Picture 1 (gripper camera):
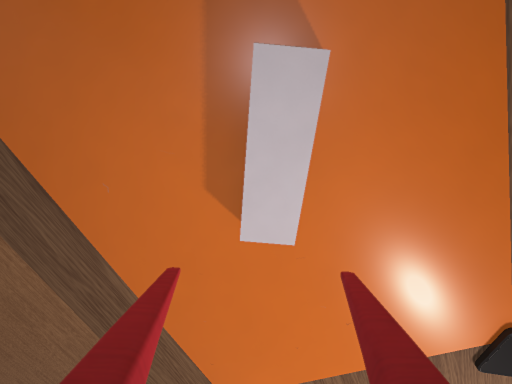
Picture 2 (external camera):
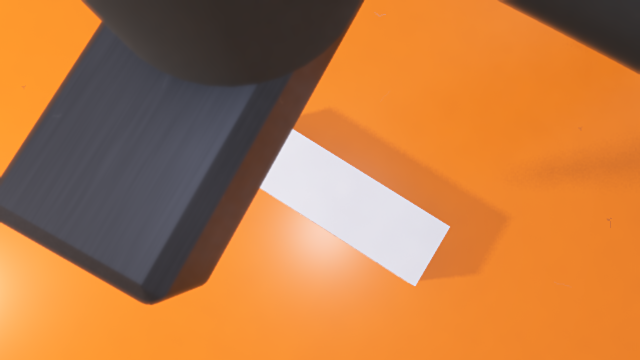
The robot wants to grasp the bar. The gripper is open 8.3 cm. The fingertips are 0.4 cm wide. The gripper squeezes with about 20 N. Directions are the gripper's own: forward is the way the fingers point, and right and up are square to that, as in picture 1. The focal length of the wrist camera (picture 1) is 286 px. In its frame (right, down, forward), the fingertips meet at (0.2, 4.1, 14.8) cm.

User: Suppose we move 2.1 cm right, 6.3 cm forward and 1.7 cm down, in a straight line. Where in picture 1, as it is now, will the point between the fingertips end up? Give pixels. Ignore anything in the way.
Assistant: (288, 228)

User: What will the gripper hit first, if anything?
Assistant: Nothing

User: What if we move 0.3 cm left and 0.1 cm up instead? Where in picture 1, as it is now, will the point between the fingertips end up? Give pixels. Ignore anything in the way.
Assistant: (254, 269)

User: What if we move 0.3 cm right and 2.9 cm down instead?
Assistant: (264, 309)
